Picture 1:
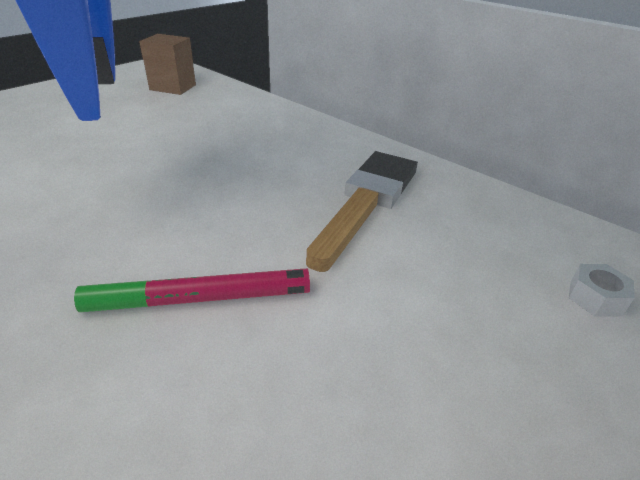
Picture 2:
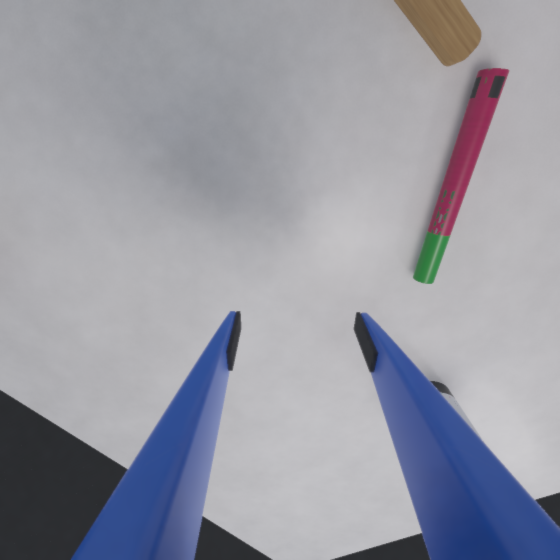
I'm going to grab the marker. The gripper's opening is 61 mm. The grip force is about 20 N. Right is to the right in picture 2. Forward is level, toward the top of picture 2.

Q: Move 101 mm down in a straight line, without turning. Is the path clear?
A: No
